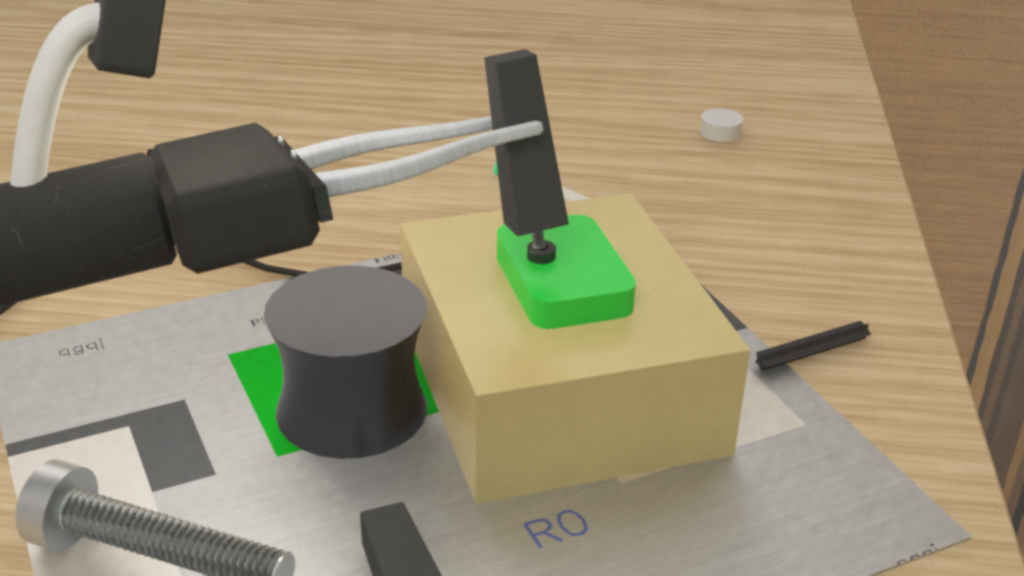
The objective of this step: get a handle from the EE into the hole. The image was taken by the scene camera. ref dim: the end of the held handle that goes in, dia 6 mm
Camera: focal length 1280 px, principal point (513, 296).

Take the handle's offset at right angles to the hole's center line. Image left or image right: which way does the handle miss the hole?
Image left
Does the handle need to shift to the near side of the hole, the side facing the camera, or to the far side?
far
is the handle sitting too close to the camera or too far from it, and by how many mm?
too close to the camera, 12.0 mm
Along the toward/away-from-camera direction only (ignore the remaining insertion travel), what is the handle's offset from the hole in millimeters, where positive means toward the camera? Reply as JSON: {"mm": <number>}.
{"mm": 12.0}
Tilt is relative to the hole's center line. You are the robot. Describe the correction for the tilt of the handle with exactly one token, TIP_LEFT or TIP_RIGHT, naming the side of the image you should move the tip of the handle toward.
TIP_LEFT
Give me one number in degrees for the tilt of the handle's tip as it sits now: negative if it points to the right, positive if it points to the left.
-10°
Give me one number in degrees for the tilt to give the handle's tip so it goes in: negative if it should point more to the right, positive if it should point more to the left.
+10°
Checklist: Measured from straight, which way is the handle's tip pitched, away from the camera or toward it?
The tip is pitched 12° toward the camera.
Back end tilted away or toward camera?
away
